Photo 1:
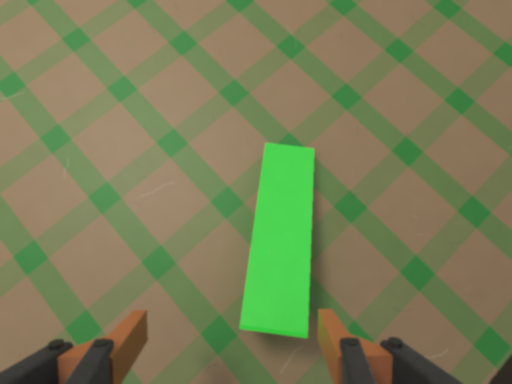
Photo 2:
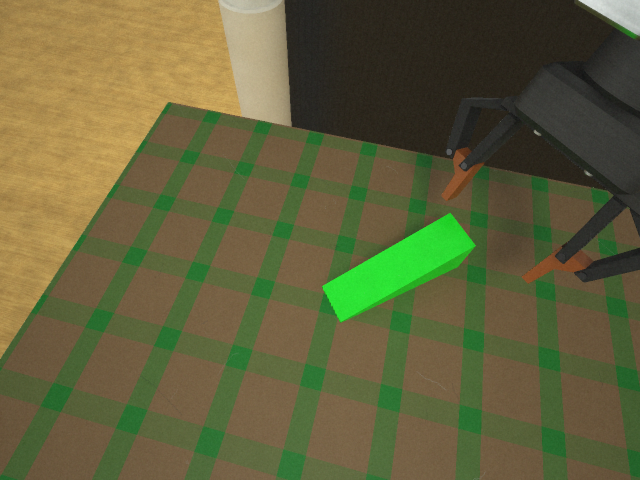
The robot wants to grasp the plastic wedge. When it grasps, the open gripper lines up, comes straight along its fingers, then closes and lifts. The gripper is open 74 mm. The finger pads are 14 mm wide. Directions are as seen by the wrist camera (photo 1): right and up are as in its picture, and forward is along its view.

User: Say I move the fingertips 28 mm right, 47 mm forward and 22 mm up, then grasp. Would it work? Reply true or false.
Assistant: true

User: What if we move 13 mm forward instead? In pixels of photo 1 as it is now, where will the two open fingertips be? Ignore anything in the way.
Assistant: (156, 314) and (312, 313)

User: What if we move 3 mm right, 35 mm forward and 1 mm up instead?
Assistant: (175, 297) and (312, 297)
